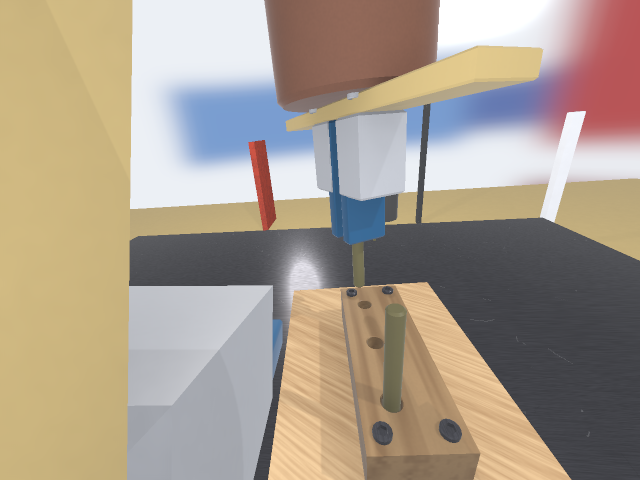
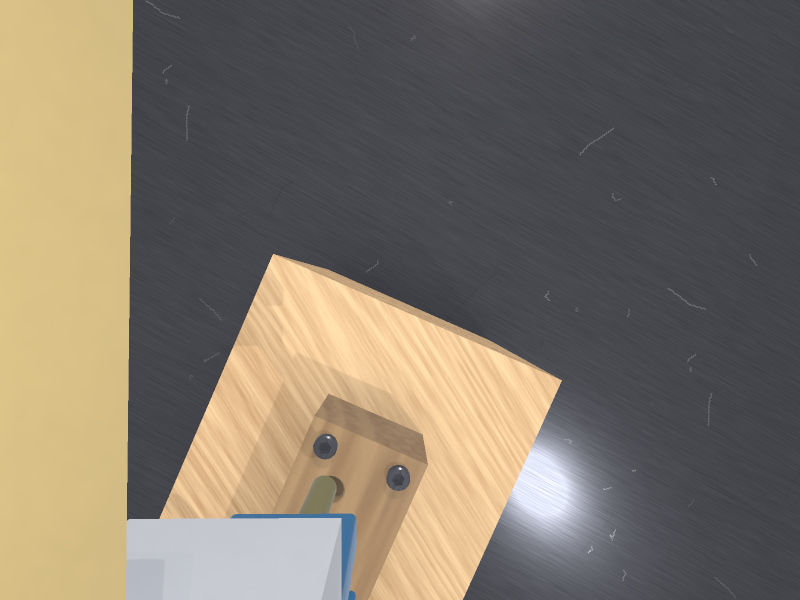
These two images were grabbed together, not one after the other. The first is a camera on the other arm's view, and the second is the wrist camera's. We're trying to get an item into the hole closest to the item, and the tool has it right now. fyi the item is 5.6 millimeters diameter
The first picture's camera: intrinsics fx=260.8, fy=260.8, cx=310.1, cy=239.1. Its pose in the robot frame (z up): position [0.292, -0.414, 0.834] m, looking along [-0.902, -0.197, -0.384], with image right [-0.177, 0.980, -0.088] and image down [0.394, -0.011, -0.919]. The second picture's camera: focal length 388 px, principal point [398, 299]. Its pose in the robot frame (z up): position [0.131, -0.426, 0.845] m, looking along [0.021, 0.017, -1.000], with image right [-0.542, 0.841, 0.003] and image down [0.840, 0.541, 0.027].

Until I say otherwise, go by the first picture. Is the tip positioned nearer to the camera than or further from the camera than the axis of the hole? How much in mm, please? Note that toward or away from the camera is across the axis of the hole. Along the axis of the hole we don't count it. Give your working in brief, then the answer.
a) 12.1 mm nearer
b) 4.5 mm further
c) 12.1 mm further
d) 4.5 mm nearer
The first picture: tip at [359, 285], hole at [364, 304]
The second picture: tip at [324, 486], hole at [329, 490]
Let g be the gap along the axis, d the offset away from the first picture's camera, and s the offset to the right in the first picture
s ≈ -2.5 mm
In the first picture it looks 9.4 mm out along the axis: 0.8 g + 0.6 d + 0.01 s = 9.4
In the second picture it looks -0.3 mm out along the axis: 0.48 g - 0.85 d + 0.21 s = -0.3
Solving: g = 8.4 mm, d = 4.5 mm
Answer: b
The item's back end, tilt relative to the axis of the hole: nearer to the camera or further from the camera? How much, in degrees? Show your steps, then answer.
Tip at [359, 285]
20 mm back along its center line: [357, 249]
If it were straight, that would be at [358, 249]
The difference has a component of 0.7 px further from the camera
At about 0.89 px/mm, that's 0.7 / 0.89 = 0.8 mm
Its back end leans asin(0.8 / 20) = 2° that way, so its tip points nearer to the camera
Answer: 2 degrees further
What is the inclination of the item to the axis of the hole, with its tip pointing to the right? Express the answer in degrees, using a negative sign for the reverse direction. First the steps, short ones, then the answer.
Tip at [359, 285]
20 mm back along its center line: [357, 249]
If it were straight, that would be at [358, 249]
The difference has a component of 0.7 px to the left
At about 2.11 px/mm, that's 0.7 / 2.11 = 0.3 mm
Its back end leans asin(0.3 / 20) = 1° that way, so its tip points to the right
Answer: +1
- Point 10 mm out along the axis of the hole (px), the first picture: [364, 287]
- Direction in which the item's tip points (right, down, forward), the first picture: [0.10, 0.93, 0.34]
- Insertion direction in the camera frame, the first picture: [0.09, 0.92, 0.38]
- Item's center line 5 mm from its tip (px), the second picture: [320, 497]
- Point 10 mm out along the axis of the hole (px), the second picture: [321, 513]
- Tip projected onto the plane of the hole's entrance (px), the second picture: [330, 469]
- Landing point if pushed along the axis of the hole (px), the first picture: [359, 298]
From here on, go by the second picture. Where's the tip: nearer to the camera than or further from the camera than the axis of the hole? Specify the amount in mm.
5.0 mm nearer
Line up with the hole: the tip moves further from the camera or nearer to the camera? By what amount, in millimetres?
5.0 mm further
